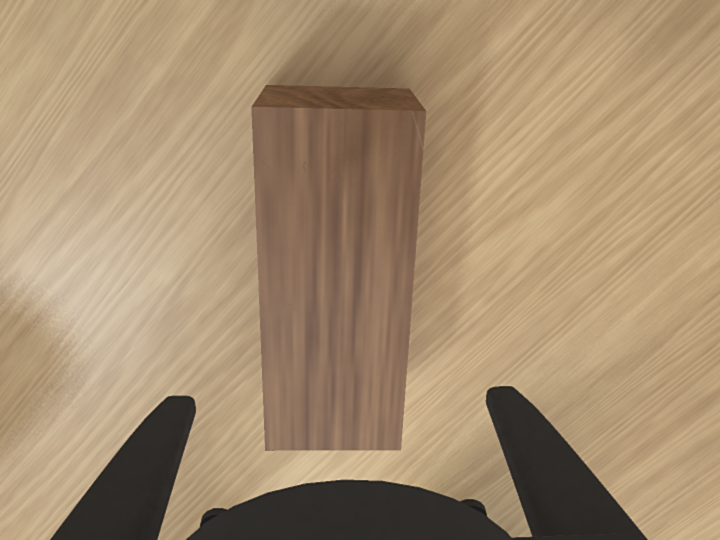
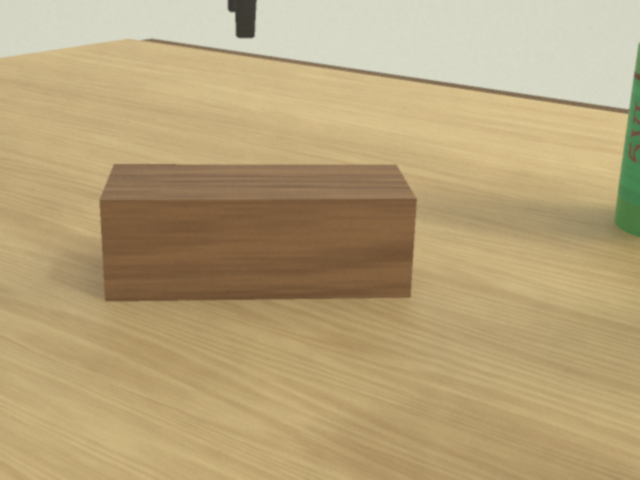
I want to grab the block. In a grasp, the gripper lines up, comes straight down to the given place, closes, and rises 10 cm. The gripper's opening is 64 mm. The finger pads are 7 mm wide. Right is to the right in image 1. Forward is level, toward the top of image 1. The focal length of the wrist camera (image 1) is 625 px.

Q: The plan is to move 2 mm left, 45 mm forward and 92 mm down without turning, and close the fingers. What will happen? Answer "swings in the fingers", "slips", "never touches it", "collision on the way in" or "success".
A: success
